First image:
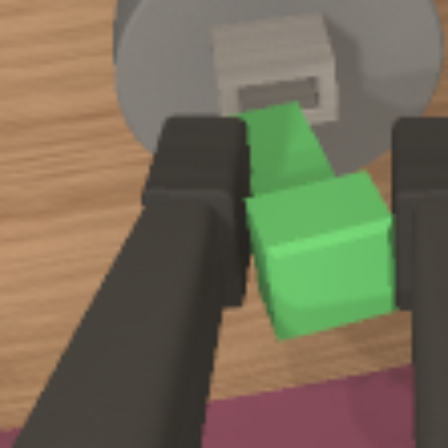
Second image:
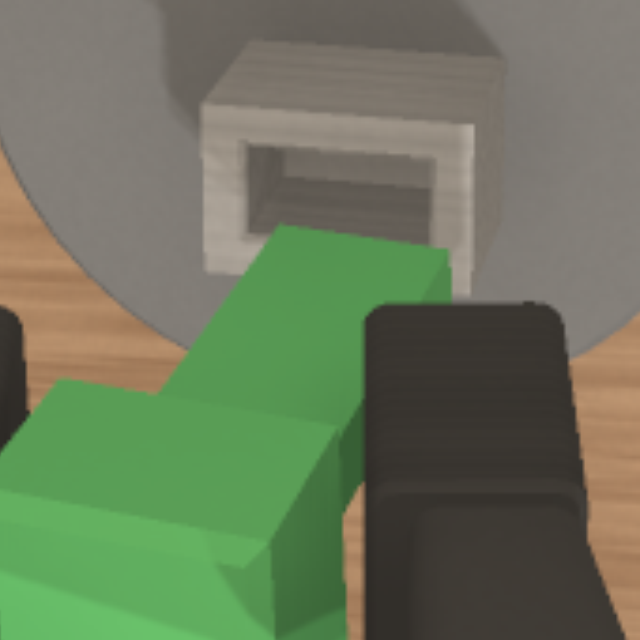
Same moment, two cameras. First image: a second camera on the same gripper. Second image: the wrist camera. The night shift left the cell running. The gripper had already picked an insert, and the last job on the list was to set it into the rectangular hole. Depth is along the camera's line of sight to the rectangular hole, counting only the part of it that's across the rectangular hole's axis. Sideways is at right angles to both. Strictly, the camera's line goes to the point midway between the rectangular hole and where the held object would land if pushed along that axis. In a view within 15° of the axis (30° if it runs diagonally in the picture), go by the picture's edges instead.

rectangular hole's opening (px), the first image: [278, 99]
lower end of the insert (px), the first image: [261, 123]
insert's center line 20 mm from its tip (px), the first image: [298, 204]
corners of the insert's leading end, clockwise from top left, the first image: [223, 117], [296, 101], [299, 129], [227, 145]
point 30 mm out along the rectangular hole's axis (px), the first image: [311, 243]
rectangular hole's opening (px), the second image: [336, 200]
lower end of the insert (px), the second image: [365, 272]
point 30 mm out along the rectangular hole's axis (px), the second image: [212, 415]
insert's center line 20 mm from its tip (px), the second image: [247, 457]
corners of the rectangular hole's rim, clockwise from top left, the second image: [244, 147], [429, 163], [428, 252], [245, 236]
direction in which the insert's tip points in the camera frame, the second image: [0.33, -0.41, 0.85]
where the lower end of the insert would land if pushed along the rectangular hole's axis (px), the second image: [387, 228]
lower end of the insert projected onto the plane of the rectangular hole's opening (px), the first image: [256, 93]
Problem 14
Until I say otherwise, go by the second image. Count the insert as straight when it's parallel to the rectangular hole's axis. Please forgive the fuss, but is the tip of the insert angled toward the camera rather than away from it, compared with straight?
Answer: Yes
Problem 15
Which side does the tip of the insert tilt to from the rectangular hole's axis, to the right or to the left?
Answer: right
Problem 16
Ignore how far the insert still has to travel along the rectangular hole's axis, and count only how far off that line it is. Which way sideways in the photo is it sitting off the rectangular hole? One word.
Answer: right
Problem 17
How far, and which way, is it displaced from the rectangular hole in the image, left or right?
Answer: 3.8 mm right
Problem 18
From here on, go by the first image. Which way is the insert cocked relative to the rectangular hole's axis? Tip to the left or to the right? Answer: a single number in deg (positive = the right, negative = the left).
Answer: -8
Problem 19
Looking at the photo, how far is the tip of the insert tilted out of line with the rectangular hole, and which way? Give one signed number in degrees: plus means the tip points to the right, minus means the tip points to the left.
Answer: -8°
